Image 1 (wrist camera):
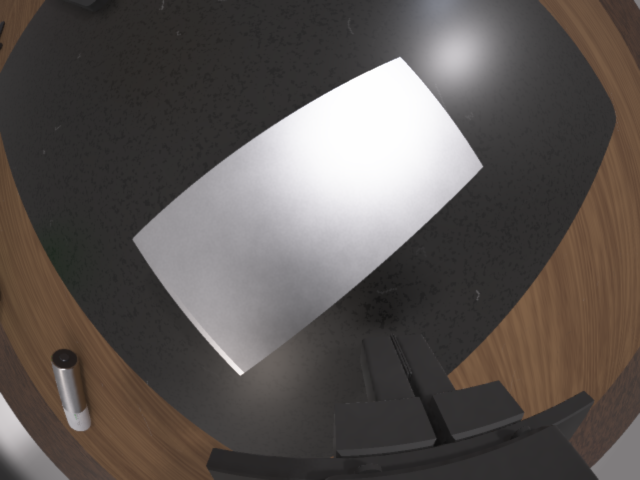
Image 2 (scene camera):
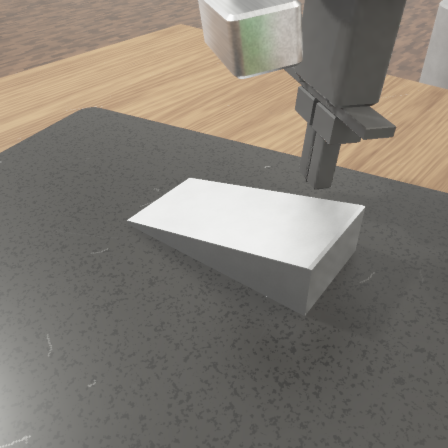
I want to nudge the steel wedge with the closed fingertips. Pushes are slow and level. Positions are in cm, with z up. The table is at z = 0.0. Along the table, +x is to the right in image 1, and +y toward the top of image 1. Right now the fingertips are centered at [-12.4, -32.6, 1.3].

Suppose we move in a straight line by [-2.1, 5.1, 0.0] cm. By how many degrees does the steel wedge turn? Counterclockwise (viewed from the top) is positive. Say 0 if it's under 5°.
21

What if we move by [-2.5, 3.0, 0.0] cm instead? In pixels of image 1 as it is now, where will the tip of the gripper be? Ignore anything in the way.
[325, 271]

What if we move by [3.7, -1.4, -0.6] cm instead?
[462, 358]

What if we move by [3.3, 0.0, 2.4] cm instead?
[498, 369]

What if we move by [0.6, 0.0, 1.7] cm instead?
[419, 370]
